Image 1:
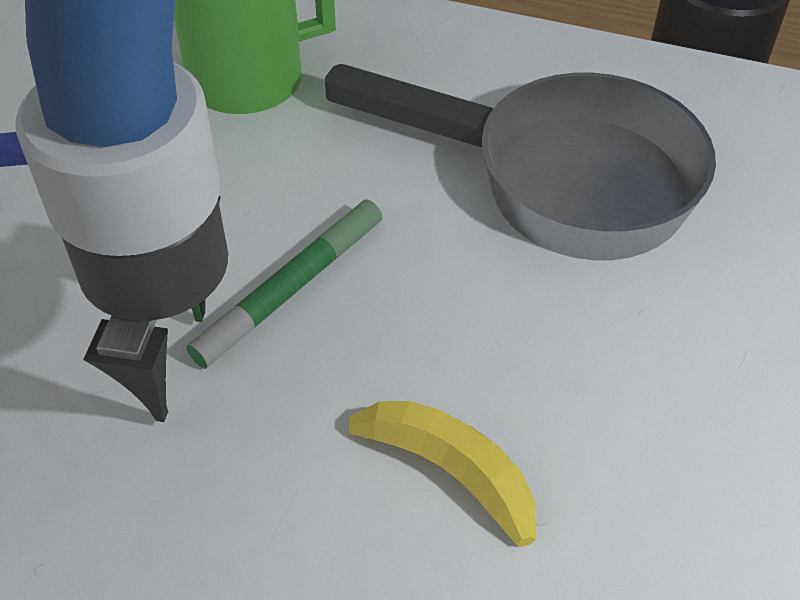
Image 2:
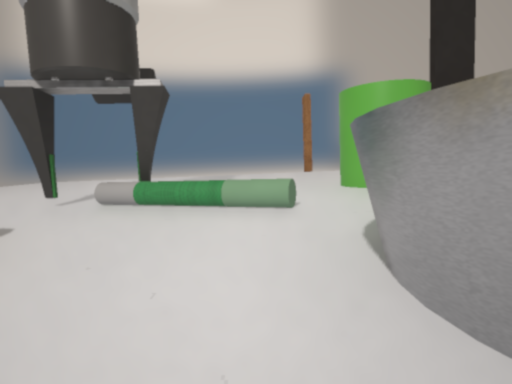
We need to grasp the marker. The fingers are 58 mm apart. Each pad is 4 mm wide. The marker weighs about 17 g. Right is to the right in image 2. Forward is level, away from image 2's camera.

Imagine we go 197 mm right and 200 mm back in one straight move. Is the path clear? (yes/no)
no
